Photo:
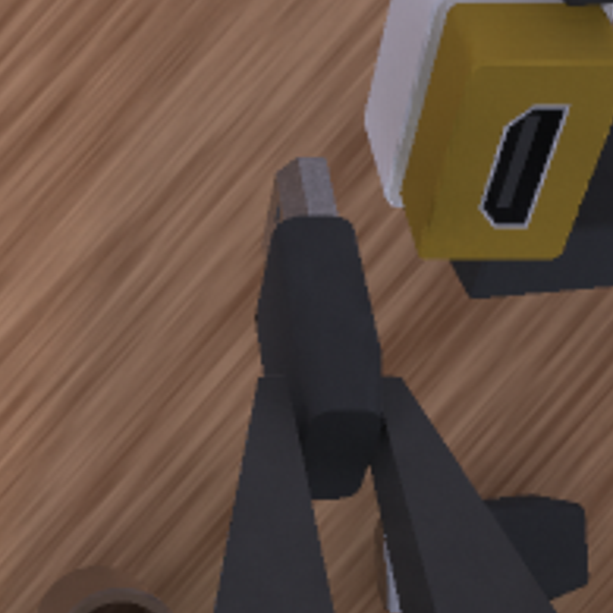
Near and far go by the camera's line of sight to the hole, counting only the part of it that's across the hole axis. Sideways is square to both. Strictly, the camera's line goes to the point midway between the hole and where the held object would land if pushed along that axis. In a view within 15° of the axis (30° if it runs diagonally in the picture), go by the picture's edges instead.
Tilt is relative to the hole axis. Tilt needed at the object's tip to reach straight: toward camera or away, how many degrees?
Away, 2.8°
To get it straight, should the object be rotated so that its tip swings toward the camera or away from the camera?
Away from the camera
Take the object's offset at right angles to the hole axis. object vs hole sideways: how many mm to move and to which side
21.9 mm, right
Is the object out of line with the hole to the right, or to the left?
left
